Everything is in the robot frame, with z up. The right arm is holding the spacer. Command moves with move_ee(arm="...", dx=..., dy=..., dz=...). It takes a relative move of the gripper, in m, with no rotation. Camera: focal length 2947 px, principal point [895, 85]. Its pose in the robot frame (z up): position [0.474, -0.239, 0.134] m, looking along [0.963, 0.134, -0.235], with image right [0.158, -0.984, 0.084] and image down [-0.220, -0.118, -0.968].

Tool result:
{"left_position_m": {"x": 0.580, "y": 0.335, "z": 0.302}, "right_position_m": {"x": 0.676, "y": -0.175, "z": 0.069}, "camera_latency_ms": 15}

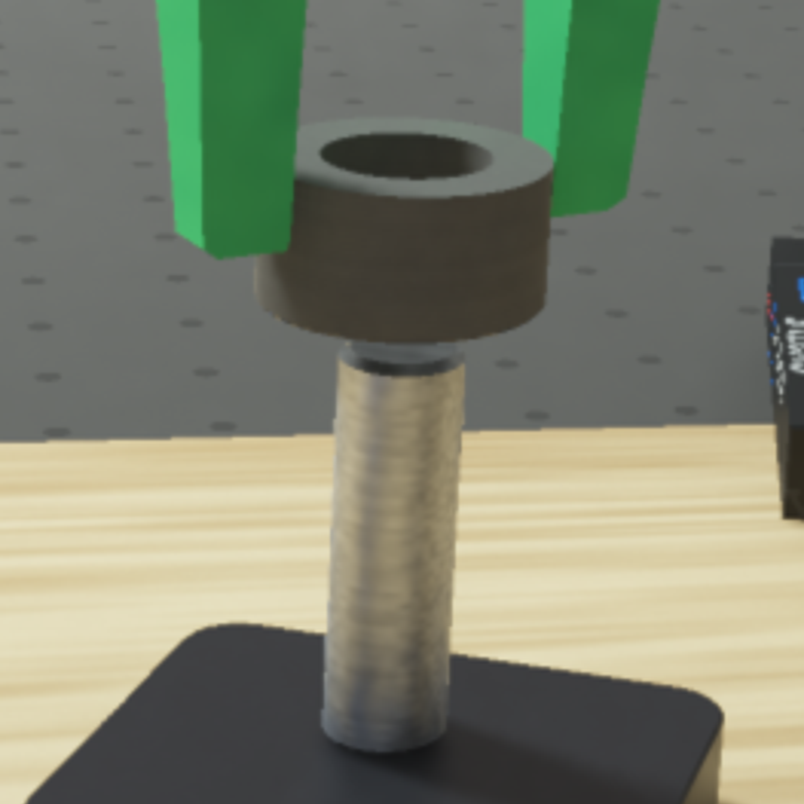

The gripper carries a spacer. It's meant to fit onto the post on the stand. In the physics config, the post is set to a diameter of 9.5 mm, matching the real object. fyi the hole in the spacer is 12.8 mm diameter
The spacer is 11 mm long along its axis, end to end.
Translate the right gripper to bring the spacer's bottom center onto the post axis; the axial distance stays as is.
move_ee(arm="right", dx=0.000, dy=0.000, dz=0.000)

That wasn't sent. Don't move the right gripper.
move_ee(arm="right", dx=0.000, dy=0.000, dz=0.000)
